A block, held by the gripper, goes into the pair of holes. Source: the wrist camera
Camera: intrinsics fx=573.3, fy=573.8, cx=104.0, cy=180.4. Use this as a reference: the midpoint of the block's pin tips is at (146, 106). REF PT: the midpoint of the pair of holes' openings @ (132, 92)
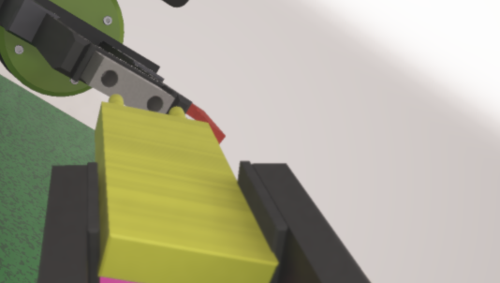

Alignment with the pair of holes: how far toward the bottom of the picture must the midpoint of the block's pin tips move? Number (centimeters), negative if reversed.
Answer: 0.09
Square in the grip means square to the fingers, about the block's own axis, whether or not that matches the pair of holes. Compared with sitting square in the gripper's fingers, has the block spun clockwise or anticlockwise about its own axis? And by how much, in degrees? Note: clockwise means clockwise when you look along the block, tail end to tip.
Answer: 13° clockwise
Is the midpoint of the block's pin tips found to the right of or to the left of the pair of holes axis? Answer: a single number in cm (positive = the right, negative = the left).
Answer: -0.23
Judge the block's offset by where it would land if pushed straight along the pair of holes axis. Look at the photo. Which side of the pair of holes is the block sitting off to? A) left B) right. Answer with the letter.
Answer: A
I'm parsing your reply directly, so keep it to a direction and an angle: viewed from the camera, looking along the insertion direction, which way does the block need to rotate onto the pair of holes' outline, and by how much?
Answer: clockwise 19°
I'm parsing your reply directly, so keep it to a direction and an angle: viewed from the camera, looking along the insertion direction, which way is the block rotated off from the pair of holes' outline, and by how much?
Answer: counterclockwise 19°
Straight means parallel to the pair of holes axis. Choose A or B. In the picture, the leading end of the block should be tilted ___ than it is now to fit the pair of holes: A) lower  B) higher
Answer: A
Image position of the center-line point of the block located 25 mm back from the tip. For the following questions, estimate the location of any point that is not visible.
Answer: (155, 141)
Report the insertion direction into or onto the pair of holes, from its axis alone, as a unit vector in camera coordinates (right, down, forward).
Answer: [-0.23, -0.37, 0.90]
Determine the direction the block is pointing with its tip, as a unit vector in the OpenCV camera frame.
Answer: [-0.02, -0.46, 0.89]
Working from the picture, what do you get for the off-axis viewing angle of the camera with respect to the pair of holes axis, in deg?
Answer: 21
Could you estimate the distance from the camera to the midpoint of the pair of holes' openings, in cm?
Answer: 18.5 cm
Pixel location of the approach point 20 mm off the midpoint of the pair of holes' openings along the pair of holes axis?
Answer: (151, 107)
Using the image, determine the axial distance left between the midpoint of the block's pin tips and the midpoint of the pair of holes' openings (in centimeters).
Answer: 2.16
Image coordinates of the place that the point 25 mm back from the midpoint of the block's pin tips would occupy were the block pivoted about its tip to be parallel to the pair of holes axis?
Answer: (176, 132)
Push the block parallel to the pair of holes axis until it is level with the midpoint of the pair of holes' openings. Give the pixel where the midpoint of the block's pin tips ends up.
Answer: (125, 89)
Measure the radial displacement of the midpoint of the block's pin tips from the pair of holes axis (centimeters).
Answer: 0.25
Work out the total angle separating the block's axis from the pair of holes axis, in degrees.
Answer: 13
